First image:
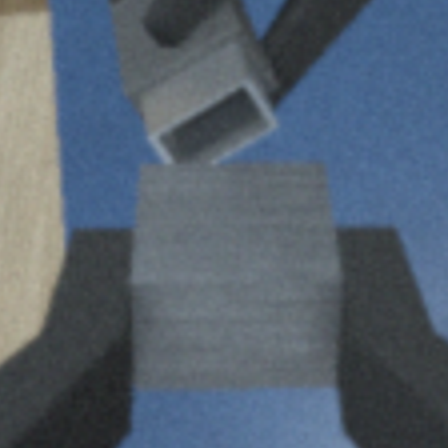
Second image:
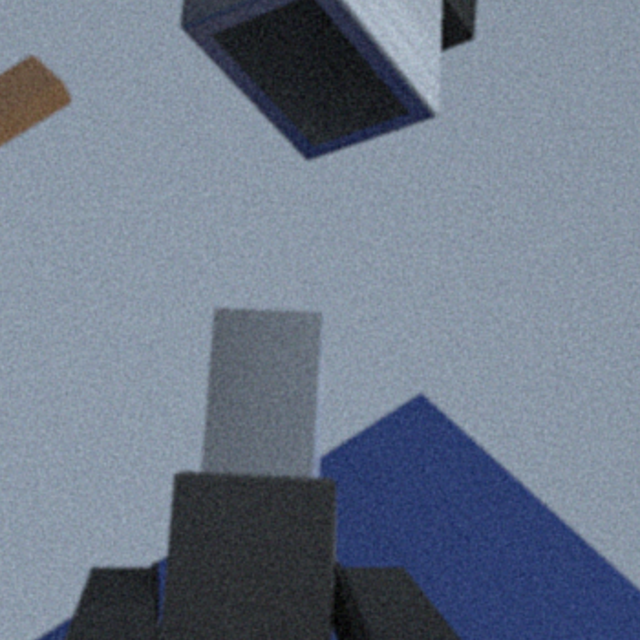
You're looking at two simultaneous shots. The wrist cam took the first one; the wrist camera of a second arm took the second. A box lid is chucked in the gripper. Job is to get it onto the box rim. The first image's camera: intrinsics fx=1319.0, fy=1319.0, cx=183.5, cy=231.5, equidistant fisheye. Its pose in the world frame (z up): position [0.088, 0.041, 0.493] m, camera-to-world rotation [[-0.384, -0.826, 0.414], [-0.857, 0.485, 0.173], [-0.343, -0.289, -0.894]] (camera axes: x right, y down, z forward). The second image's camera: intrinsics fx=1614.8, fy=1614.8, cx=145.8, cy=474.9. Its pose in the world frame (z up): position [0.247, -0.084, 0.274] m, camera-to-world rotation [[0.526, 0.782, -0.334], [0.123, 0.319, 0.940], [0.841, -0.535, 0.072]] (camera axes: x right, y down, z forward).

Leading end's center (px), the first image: (232, 212)
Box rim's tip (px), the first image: (213, 131)
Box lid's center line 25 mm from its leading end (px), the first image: (235, 318)
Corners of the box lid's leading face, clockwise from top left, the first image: (140, 162), (324, 161), (319, 260), (144, 261)
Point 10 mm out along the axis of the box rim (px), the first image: (221, 158)
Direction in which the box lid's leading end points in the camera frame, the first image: [0.01, -0.55, 0.83]
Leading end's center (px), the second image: (312, 75)
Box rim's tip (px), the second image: (271, 349)
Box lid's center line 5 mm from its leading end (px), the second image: (314, 38)
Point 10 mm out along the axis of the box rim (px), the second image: (277, 259)
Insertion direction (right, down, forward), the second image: [-0.09, 0.95, -0.31]
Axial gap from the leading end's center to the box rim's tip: 31.7 mm
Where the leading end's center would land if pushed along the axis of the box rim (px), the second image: (295, 350)
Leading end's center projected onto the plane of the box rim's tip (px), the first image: (206, 120)
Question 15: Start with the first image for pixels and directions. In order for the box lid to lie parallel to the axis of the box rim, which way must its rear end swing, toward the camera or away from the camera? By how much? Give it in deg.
Toward, 2°
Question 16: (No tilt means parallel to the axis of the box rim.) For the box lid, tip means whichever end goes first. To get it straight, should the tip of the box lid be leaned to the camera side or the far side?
Lean it 2° to the far side.
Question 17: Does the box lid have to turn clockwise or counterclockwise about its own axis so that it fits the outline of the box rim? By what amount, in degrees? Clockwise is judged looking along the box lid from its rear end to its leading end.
Counterclockwise, 30°
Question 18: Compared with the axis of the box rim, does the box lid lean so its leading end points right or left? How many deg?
Right, 7°
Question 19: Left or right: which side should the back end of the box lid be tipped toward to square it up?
Right
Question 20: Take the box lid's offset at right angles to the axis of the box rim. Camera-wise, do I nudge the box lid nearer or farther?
farther
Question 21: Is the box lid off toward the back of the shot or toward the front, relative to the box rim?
Toward the front
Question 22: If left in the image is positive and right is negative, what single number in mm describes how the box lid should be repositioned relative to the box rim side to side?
-0.7 mm
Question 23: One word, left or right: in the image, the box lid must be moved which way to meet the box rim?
right
